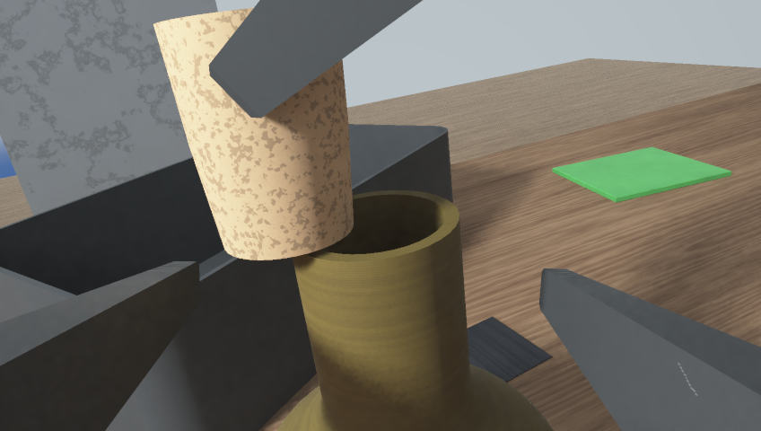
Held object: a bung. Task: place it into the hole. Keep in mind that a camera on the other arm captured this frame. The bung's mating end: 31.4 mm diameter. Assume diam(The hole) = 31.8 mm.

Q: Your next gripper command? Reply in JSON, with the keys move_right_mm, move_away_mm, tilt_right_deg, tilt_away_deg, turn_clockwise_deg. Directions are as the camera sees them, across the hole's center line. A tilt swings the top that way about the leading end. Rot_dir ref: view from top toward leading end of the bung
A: {"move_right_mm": 18.3, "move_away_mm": 1.2, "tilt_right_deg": -1, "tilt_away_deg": -3, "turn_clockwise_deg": 0}

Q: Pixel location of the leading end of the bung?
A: [289, 232]

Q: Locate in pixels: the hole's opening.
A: [373, 220]

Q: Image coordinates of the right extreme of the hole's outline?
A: [442, 208]

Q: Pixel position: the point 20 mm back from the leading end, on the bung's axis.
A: [272, 140]

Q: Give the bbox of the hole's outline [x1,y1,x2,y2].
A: [302, 194, 445, 254]

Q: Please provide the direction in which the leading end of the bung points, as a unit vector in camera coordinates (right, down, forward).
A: [0.12, 0.94, 0.33]

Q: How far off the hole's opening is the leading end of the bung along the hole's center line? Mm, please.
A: 1 mm
